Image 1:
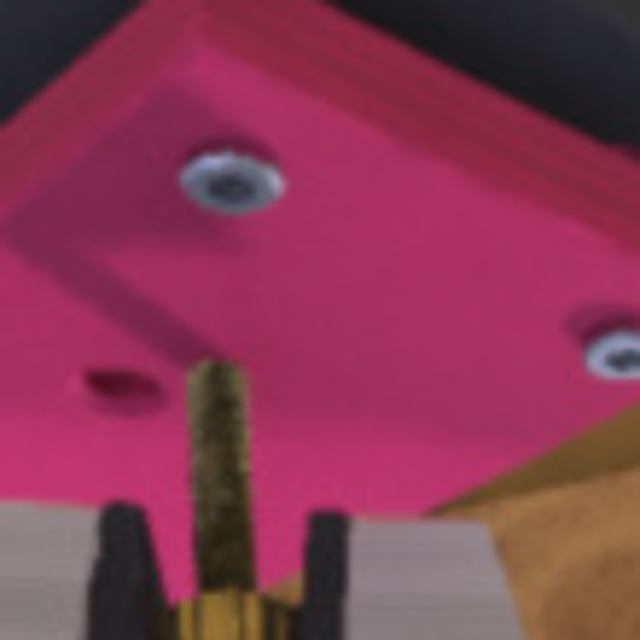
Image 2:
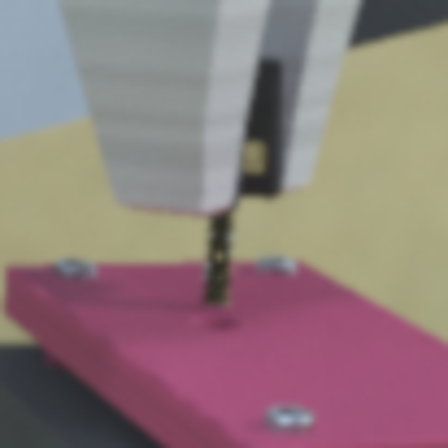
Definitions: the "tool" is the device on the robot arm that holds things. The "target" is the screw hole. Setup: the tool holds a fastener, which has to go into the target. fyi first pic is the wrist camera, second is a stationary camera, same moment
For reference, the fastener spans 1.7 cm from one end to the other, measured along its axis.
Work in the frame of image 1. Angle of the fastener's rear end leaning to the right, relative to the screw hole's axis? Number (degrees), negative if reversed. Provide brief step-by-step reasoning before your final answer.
Tip at (215, 375)
10 mm back along its center line: (224, 554)
If it were straight, that would be at (201, 559)
The difference has a component of 22.7 px to the right
At about 22.02 px/mm, that's 22.7 / 22.02 = 1.0 mm
Its rear end leans asin(1.0 / 10) = 6° that way, so its tip points to the left
Answer: 6

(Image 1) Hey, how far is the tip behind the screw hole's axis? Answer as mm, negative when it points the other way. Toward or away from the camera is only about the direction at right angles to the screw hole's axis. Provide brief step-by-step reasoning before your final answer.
Image 1: tip at (215, 375), screw hole at (118, 393)
Image 2: tip at (215, 304), screw hole at (215, 322)
Let g be the gap along the axis, d the offset away from image 1's camera, and s the offset to the right in image 1
s ≈ 4.7 mm
In image 1 it looks -1.5 mm out along the axis: 0.88 g + 0.47 d - 0.01 s = -1.5
In image 2 it looks -0.2 mm across the axis (right is positive): 0.8 d + 0.6 s = -0.2
Solving: g = 0.4 mm, d = -3.8 mm
Answer: -3.8

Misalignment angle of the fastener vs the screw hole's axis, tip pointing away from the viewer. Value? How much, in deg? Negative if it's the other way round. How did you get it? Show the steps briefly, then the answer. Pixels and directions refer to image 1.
If it were straight, the fastener would be seen about 61° from end-on
It's seen about 58° from end-on
Its rear end leans 61 - 58 = 3° toward the viewer, so its tip points away from the viewer
Answer: 3
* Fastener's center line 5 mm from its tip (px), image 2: (219, 255)
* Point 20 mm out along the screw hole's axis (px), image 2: (229, 120)
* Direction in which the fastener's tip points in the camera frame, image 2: [-0.09, 0.99, 0.13]
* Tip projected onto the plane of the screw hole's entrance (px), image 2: (215, 307)
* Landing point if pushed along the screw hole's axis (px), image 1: (216, 369)

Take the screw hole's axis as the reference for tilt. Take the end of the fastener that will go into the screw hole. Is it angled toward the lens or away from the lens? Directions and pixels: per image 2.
Toward the lens

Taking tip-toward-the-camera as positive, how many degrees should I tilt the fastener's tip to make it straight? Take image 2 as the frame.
-7 degrees
